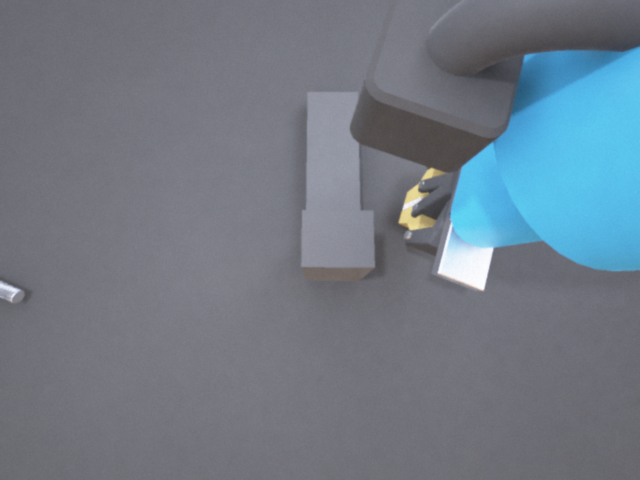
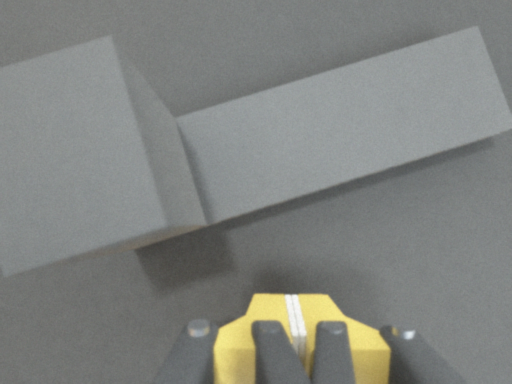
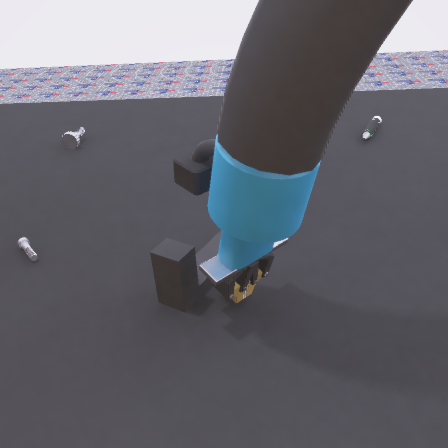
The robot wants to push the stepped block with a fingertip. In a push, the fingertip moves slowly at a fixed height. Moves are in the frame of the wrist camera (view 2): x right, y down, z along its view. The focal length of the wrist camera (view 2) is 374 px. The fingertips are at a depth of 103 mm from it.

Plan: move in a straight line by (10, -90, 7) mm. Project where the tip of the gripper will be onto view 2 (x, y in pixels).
(319, 16)

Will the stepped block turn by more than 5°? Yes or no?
Yes

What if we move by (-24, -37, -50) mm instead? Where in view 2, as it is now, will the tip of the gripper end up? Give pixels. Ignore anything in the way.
(155, 193)

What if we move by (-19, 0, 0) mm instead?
(219, 327)

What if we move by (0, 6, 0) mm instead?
(289, 349)
